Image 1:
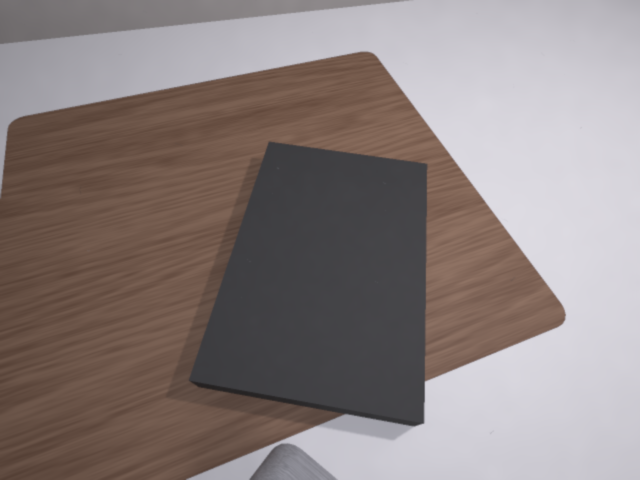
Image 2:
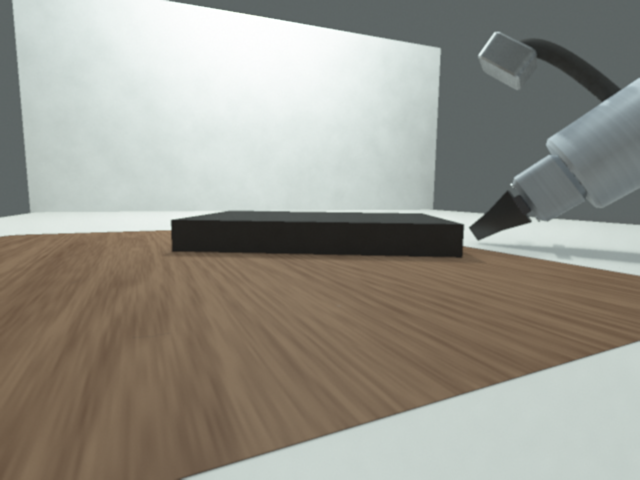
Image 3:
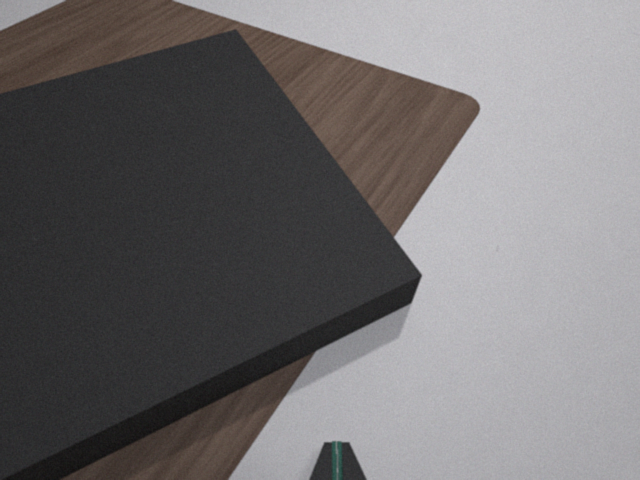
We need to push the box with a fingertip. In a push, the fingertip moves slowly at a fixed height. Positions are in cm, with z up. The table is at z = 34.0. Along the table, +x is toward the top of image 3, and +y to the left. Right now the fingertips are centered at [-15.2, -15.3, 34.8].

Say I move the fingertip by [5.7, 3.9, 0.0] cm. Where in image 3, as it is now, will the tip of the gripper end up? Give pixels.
[239, 298]

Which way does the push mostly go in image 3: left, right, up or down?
up

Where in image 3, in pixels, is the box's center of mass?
[172, 182]

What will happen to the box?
It slides along with almost no turn.
